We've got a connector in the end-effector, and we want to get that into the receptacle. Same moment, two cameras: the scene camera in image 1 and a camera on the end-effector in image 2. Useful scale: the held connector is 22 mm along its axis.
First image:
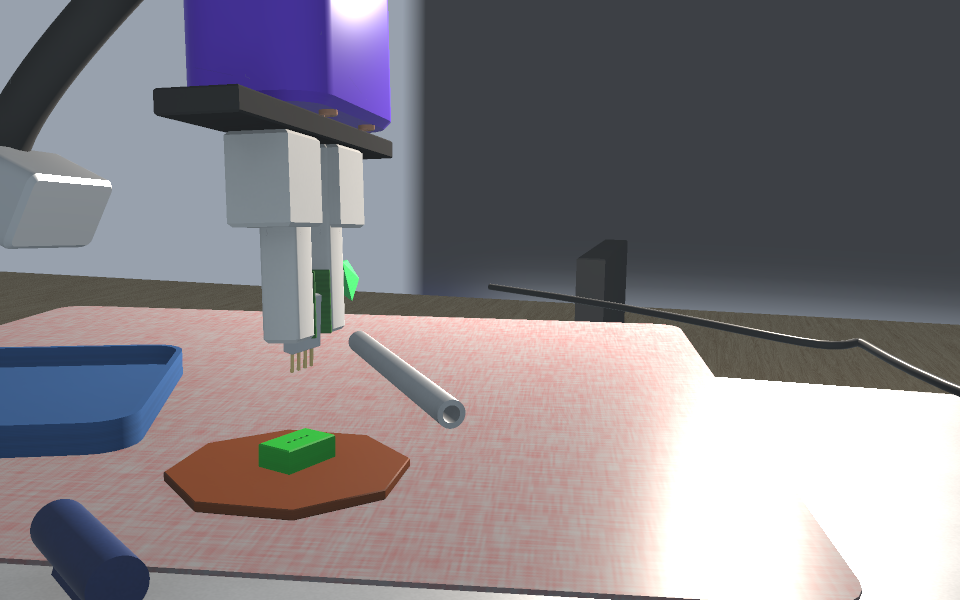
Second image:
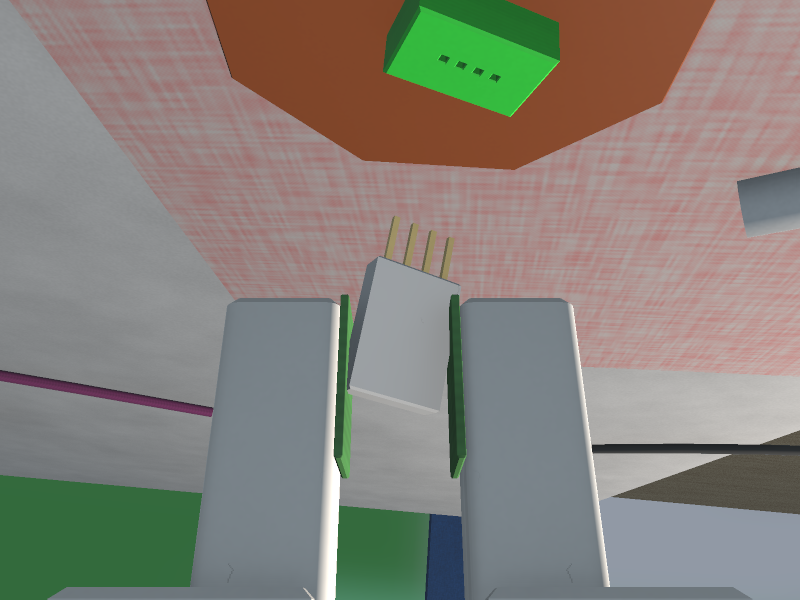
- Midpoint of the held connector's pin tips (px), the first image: (301, 369)
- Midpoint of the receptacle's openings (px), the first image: (297, 438)
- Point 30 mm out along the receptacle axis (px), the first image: (295, 341)
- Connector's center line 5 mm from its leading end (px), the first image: (302, 353)
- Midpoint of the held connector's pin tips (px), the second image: (424, 228)
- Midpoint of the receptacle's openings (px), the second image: (469, 68)
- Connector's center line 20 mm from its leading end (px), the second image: (392, 384)
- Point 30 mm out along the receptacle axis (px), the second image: (460, 270)
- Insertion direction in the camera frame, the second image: [0.08, -0.91, 0.41]
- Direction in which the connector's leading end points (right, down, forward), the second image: [0.19, -0.92, 0.33]
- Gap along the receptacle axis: 22.8 mm
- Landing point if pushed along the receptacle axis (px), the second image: (434, 85)
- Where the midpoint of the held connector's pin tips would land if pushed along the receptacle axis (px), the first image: (302, 444)
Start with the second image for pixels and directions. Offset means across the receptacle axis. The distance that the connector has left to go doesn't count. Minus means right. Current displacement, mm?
4.6 mm
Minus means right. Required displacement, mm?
-4.6 mm
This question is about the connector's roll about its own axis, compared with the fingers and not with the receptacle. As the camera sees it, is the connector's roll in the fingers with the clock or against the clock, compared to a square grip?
with the clock
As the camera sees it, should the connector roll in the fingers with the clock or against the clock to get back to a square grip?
against the clock
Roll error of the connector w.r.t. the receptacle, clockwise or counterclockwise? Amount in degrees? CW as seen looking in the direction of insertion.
Clockwise, 2.9°
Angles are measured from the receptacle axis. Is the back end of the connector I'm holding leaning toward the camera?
No.
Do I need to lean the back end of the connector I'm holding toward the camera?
Yes.
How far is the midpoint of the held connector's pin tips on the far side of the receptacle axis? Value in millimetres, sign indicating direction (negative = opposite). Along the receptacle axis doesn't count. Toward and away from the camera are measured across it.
3.3
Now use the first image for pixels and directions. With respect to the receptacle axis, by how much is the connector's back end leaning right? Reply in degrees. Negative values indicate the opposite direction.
1.6
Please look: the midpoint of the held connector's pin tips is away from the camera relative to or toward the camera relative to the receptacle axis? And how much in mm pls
Toward, 5.4 mm
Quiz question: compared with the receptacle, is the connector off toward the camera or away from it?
Toward it
